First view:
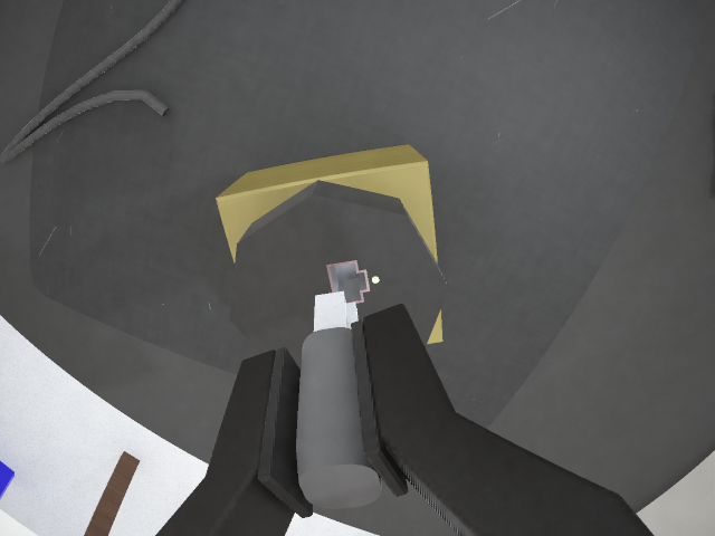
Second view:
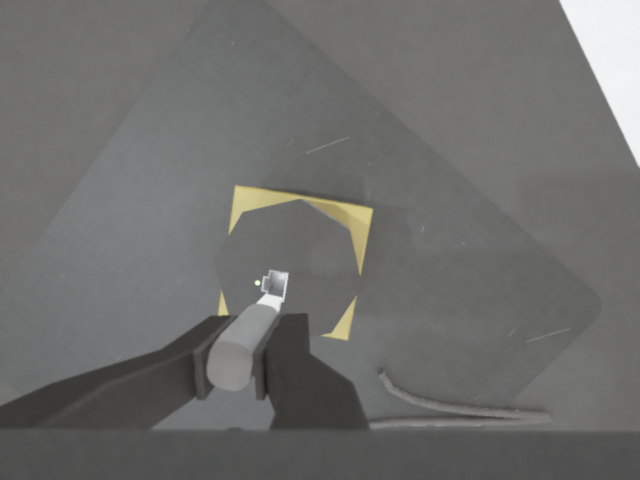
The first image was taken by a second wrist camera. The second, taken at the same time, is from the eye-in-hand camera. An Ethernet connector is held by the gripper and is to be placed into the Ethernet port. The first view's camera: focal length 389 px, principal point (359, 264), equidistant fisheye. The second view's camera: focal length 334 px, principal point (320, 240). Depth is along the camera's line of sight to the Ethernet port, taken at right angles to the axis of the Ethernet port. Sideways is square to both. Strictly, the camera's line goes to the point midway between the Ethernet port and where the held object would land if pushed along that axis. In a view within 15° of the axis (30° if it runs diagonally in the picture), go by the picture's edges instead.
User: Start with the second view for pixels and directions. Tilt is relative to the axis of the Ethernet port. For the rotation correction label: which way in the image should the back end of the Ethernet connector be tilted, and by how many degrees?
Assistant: Right, 3°
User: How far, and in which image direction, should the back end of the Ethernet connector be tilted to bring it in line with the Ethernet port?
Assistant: 3° to the right
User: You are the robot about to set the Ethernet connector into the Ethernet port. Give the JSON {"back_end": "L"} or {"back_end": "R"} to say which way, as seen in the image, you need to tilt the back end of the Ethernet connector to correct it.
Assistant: {"back_end": "R"}
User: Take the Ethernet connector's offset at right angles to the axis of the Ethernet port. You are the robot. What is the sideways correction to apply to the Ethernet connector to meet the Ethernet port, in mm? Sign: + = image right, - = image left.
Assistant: -3 mm
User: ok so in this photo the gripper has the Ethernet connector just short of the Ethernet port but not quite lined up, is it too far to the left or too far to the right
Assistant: too far to the right
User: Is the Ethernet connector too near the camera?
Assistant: No
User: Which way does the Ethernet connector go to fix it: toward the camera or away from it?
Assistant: Toward the camera, 2 mm.
